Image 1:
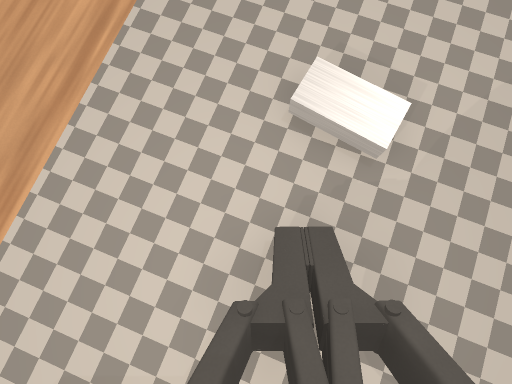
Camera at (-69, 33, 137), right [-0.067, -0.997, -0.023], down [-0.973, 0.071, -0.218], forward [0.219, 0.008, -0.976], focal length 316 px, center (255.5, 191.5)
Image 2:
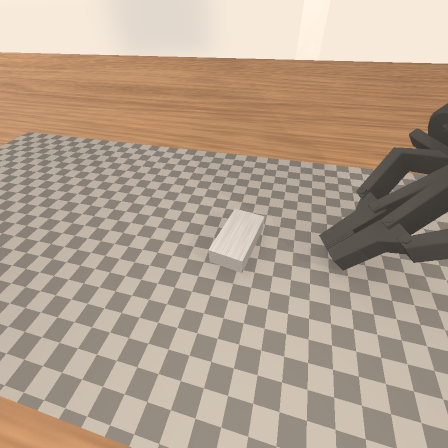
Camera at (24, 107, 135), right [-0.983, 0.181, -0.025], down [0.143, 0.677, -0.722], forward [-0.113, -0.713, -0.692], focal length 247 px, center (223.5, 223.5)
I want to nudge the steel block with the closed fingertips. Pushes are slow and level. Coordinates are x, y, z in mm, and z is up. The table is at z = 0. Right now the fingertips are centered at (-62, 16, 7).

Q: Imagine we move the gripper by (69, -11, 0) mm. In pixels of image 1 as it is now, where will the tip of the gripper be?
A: (310, 85)

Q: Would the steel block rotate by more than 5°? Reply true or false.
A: true

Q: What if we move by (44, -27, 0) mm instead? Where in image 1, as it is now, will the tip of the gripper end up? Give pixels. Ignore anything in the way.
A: (355, 134)

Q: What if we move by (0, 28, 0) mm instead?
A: (233, 245)

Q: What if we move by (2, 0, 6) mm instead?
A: (303, 234)
